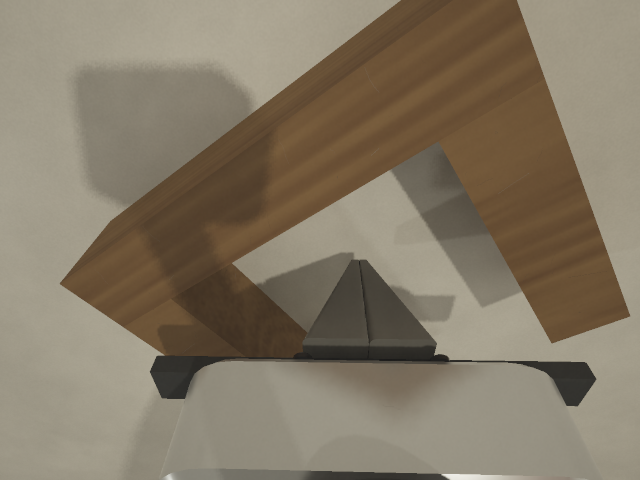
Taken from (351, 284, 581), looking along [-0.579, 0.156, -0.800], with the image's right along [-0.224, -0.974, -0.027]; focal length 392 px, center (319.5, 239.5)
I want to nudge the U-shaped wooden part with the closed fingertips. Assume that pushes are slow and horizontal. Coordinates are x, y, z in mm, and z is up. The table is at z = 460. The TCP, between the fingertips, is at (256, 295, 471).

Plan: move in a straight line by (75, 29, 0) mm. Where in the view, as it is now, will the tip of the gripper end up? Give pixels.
(204, 74)

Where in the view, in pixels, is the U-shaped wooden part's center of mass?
(324, 239)

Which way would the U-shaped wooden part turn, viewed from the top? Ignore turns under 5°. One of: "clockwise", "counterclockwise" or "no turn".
no turn

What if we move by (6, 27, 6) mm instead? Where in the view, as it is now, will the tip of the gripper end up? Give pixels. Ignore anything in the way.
(283, 277)

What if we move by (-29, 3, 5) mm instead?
(363, 330)

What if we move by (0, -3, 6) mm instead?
(368, 276)

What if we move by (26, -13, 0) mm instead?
(384, 200)
